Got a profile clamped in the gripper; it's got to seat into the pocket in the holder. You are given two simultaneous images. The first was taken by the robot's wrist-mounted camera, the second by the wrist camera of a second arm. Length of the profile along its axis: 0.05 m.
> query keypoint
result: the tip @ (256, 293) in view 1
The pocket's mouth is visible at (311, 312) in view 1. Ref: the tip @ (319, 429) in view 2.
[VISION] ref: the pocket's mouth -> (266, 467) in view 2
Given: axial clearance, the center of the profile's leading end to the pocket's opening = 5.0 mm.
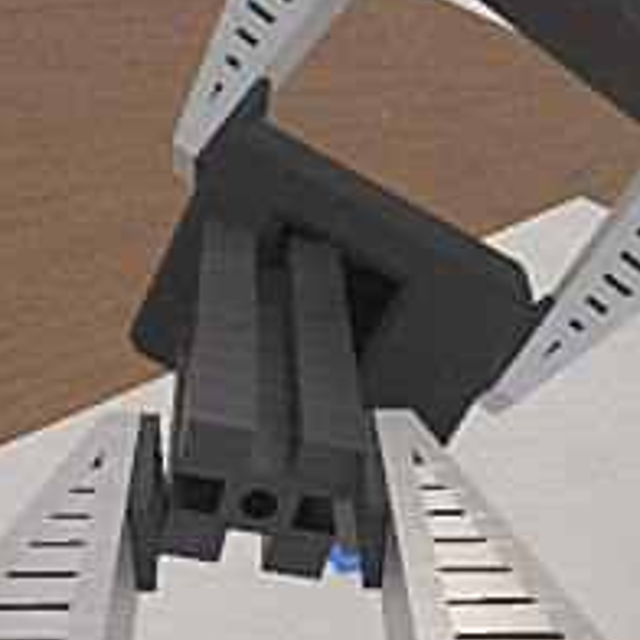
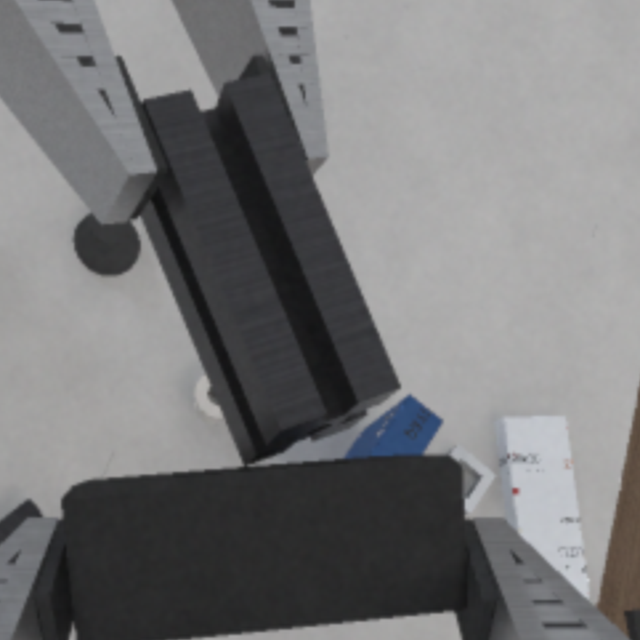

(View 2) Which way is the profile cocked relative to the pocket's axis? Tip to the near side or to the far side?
near side
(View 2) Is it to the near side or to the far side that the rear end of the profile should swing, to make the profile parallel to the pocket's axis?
near side
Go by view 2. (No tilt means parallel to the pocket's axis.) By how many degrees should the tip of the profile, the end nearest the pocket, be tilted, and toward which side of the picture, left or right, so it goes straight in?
18° to the left
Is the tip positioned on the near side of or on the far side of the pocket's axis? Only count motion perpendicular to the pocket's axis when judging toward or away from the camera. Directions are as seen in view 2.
far side
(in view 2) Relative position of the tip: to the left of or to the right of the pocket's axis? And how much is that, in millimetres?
8.4 mm right
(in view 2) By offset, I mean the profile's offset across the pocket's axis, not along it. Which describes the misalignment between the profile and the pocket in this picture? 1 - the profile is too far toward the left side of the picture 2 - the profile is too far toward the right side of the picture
2
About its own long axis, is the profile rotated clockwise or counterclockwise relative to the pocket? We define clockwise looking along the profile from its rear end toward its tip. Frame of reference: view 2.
counterclockwise
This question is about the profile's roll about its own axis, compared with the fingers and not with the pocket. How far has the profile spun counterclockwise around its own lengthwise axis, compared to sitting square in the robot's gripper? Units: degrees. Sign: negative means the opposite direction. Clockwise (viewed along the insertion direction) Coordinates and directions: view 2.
-14
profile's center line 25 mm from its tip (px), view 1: (257, 384)
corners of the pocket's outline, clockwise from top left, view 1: (283, 222), (400, 286), (337, 398), (225, 337)
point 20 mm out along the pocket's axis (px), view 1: (292, 342)
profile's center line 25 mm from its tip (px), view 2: (256, 278)
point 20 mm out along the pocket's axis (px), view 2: (256, 331)
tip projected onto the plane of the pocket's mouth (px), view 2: (321, 462)
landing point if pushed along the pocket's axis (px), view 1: (262, 286)
